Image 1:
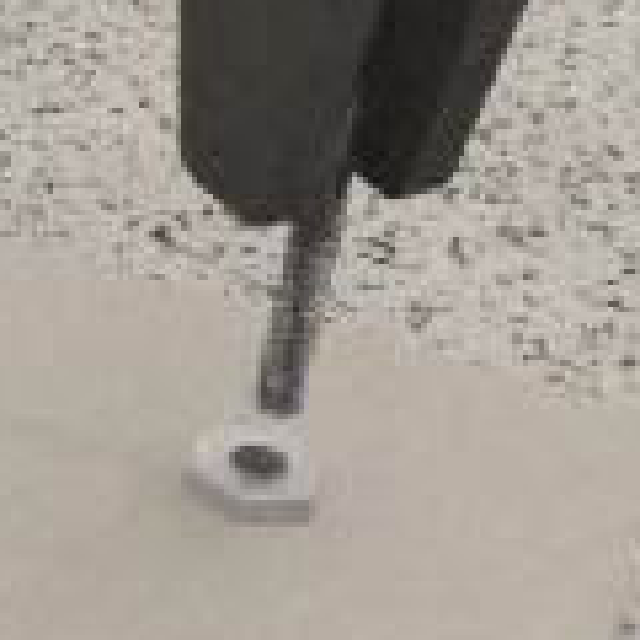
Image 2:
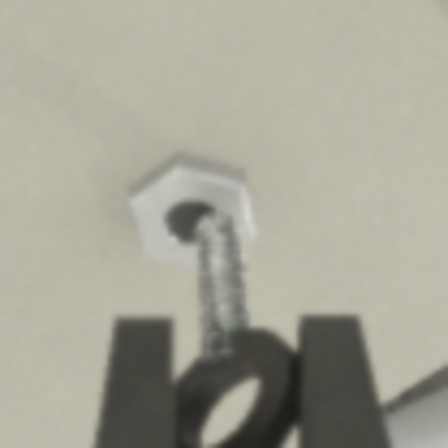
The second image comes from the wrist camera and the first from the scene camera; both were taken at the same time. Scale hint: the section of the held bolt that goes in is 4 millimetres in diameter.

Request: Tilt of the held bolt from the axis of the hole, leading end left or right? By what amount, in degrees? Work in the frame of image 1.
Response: left, 1°

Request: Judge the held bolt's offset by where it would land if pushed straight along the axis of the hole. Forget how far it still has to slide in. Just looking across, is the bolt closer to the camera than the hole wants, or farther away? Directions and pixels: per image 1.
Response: farther away

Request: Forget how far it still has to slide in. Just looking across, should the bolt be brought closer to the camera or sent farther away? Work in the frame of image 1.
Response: closer
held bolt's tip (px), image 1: (276, 406)
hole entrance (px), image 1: (258, 459)
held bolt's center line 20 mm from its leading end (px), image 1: (330, 168)
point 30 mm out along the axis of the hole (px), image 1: (331, 95)
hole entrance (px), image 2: (192, 222)
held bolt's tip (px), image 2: (220, 228)
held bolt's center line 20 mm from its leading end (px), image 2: (228, 401)
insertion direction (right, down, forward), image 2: [-0.05, -0.55, 0.83]
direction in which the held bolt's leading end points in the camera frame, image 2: [-0.06, -0.57, 0.82]
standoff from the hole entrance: 3.1 mm
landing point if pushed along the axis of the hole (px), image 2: (220, 205)
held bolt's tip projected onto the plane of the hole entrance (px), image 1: (269, 441)
